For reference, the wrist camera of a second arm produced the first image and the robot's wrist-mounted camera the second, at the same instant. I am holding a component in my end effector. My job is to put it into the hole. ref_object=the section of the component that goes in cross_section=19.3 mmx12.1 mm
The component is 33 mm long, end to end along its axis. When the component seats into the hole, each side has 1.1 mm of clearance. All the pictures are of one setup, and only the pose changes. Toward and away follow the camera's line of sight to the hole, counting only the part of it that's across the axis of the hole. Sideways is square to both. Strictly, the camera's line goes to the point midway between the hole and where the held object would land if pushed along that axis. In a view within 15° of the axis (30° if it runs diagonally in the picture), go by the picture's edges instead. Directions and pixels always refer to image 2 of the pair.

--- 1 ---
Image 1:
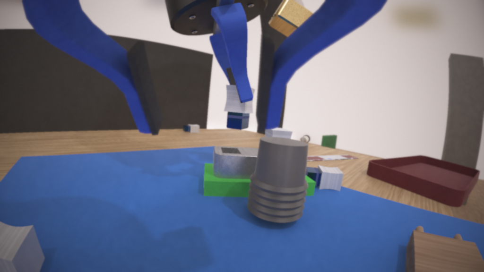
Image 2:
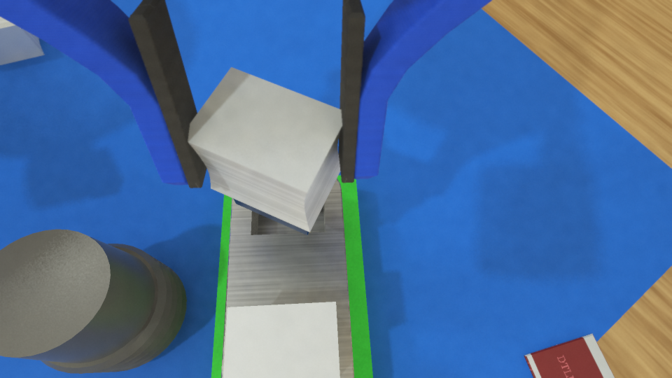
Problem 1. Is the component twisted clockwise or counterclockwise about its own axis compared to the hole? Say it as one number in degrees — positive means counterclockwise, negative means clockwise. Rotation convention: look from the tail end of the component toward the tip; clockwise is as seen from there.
-27
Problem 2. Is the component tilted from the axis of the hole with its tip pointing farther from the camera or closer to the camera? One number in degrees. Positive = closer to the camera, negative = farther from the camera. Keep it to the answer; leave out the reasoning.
0
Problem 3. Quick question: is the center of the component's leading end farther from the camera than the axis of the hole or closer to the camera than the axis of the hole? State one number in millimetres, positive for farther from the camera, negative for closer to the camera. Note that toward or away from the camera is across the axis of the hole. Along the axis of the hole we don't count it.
-4.3
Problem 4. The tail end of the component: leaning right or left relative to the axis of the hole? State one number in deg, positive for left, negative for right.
0
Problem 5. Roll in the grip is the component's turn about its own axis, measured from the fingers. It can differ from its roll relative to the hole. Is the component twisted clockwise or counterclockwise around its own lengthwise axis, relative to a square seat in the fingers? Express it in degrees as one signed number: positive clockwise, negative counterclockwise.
27

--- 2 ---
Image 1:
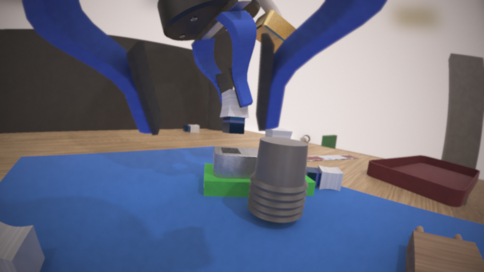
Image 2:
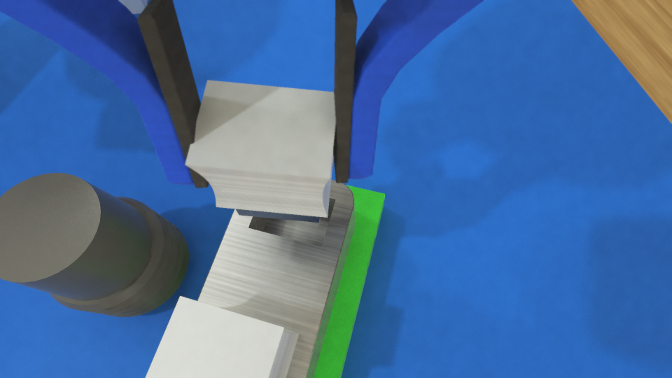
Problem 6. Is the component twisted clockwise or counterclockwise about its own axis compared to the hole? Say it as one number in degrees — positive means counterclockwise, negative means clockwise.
11
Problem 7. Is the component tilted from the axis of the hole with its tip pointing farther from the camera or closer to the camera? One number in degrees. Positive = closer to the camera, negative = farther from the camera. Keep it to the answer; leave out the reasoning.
-4
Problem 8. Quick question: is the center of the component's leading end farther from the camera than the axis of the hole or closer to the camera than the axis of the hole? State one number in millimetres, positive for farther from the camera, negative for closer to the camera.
-0.7
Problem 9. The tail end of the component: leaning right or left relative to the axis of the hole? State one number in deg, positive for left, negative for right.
-5
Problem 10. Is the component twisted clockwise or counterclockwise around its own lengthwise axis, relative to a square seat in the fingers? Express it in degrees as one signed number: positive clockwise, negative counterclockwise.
8

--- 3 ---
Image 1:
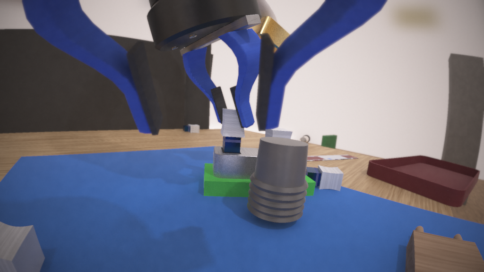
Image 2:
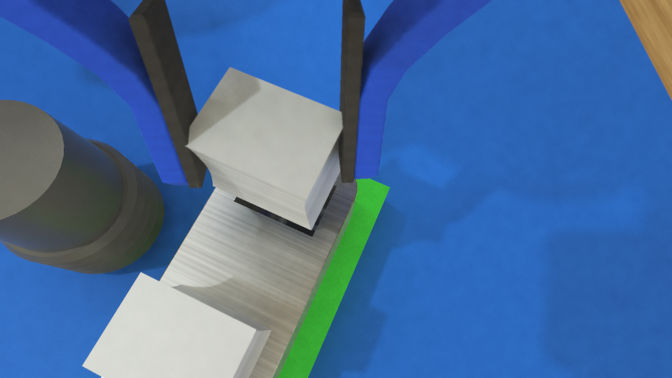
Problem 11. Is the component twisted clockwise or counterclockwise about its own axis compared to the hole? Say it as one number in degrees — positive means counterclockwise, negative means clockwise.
0
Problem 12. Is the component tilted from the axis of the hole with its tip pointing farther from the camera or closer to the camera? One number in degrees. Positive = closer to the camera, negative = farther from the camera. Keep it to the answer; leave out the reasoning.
0
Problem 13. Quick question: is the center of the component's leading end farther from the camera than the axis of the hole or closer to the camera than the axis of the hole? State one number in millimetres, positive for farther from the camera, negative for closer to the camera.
-0.1
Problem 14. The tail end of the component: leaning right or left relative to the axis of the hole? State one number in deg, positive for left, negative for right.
0
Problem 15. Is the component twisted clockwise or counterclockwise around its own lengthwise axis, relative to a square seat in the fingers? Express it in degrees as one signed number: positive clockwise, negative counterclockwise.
27
